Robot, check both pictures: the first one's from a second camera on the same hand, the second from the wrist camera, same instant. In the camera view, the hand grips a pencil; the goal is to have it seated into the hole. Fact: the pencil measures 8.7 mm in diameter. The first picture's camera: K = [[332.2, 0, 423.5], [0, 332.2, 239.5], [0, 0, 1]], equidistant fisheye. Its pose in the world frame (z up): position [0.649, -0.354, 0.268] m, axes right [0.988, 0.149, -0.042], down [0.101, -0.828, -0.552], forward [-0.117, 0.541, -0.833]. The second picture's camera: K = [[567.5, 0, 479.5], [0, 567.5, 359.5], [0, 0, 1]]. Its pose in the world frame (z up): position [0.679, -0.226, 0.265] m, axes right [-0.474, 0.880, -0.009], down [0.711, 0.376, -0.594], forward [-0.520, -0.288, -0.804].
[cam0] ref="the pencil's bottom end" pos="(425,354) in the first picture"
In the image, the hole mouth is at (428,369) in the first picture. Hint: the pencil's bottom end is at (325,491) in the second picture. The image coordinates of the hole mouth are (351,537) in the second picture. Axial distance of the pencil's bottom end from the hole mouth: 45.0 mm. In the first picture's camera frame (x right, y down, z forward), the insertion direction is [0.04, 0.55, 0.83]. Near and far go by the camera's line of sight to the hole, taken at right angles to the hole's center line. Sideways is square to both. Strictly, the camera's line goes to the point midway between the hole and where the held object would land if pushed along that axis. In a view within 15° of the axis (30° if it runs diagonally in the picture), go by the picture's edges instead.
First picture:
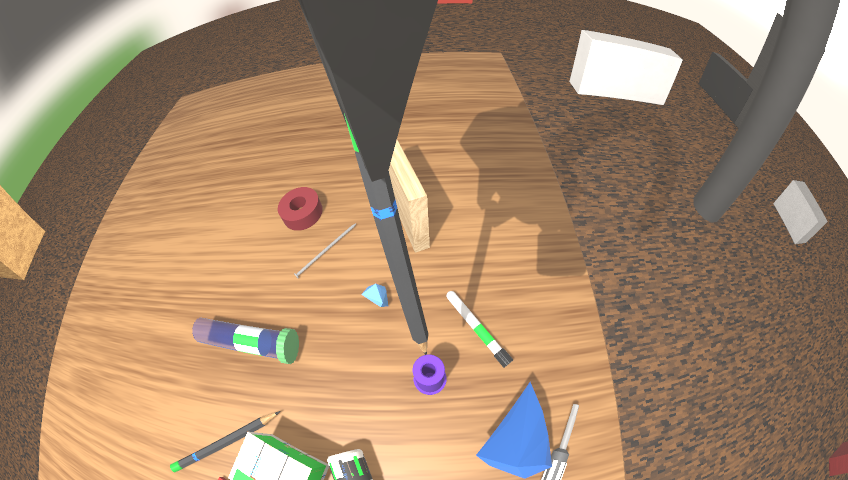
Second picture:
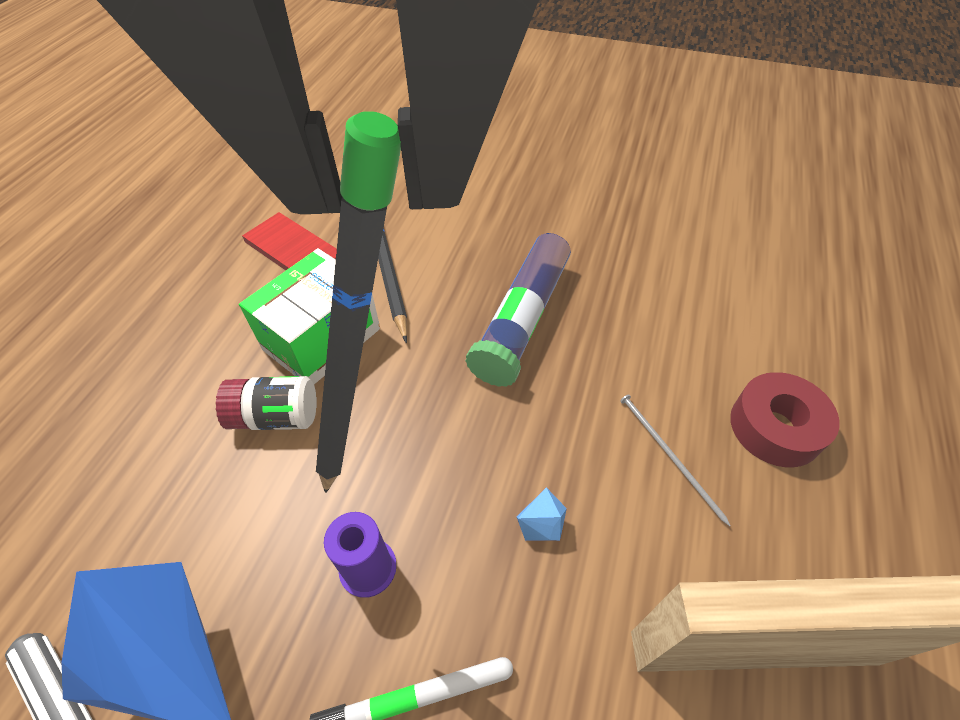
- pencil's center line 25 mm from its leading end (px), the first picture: (418,331)
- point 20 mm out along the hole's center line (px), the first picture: (427,363)

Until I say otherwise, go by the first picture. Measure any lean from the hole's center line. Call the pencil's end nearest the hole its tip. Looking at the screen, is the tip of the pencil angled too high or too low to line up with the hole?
Too low

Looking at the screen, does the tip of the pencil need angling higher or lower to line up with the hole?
Higher
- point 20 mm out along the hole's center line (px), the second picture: (341,519)
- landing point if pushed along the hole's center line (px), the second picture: (351,537)
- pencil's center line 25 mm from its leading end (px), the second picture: (330,458)
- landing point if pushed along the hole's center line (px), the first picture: (428,369)

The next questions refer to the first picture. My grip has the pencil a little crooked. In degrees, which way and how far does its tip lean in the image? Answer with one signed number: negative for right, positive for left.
-5.9°
